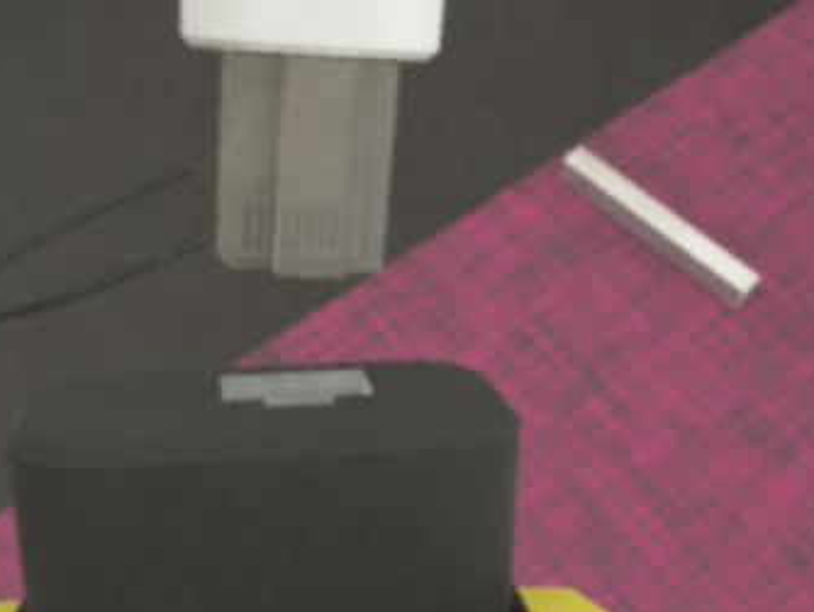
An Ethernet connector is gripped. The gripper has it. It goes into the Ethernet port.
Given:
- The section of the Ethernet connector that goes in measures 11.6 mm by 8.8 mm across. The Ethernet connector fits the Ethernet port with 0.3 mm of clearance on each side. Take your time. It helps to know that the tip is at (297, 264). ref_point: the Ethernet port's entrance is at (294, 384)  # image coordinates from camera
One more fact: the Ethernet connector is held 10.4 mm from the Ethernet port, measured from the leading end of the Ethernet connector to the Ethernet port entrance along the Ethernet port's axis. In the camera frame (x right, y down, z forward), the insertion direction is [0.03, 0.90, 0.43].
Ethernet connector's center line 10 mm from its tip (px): (305, 126)
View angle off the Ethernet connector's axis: 79 degrees
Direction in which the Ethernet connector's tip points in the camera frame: [-0.06, 0.90, 0.43]
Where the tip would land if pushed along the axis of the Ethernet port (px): (300, 396)
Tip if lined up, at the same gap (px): (291, 256)
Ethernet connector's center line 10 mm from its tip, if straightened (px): (294, 125)
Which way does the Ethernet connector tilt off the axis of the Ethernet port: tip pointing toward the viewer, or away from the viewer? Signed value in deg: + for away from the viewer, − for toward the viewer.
0
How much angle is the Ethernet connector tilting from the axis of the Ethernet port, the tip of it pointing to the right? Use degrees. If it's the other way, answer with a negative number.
-5
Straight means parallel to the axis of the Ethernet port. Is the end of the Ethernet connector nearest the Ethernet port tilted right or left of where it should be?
left
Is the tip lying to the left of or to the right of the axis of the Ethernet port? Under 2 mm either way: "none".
none
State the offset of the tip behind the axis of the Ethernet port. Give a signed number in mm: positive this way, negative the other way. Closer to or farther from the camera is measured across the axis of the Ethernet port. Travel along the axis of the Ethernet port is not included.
-4
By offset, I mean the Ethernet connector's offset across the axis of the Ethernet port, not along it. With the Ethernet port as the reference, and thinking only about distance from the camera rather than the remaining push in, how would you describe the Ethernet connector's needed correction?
Further from the camera
